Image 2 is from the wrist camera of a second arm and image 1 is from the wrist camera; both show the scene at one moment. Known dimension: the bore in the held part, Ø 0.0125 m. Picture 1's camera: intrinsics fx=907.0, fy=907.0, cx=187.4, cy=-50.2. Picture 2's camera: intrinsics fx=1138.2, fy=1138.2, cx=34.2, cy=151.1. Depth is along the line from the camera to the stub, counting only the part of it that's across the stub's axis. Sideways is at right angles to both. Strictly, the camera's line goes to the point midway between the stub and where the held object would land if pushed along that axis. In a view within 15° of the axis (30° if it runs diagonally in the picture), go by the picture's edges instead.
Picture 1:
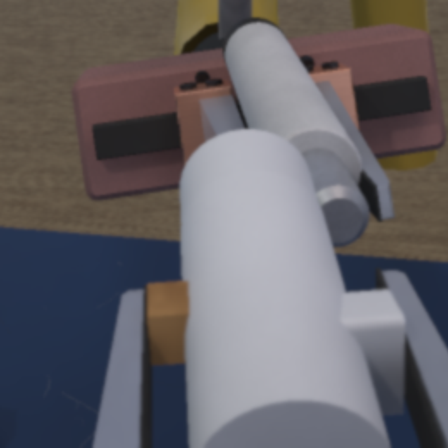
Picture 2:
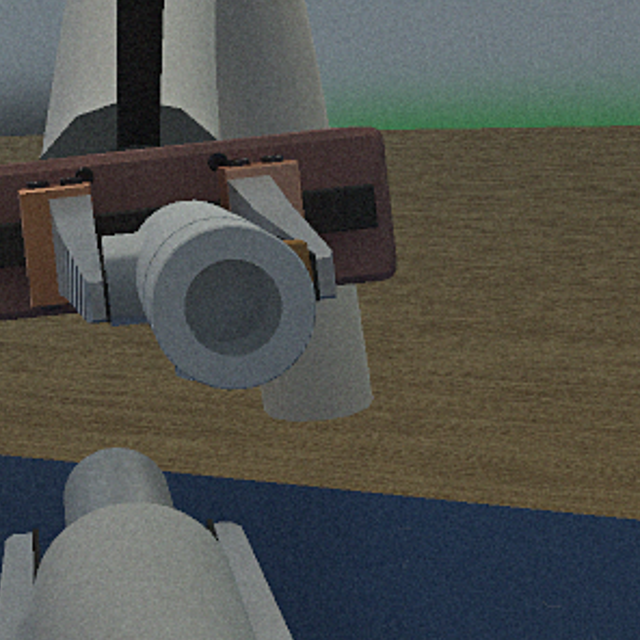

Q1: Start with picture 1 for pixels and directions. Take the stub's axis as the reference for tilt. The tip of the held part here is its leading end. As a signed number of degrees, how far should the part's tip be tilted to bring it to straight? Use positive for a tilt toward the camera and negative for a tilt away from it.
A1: -9°
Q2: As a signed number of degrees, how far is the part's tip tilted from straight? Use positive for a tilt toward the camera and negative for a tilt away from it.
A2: +9°
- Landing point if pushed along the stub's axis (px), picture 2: [258, 349]
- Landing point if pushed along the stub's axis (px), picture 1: [235, 150]
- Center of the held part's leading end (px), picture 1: [245, 185]
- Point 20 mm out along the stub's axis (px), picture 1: [366, 277]
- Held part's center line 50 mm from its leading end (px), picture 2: [193, 264]
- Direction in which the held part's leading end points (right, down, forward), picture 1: [-0.03, -0.33, 0.94]
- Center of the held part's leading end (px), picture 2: [233, 307]
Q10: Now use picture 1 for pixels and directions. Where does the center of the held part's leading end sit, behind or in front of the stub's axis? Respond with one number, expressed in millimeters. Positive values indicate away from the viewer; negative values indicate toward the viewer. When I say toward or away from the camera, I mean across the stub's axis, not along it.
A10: -20.0
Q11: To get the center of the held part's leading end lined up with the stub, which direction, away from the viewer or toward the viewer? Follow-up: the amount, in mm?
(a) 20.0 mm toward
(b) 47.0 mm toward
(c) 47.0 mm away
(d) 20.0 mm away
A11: d
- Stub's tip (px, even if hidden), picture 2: [115, 490]
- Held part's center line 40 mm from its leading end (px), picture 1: [276, 375]
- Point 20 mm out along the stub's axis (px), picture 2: [102, 420]
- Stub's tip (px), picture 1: [338, 220]
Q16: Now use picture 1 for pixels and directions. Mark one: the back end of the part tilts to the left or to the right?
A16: left
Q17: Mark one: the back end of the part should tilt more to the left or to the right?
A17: right
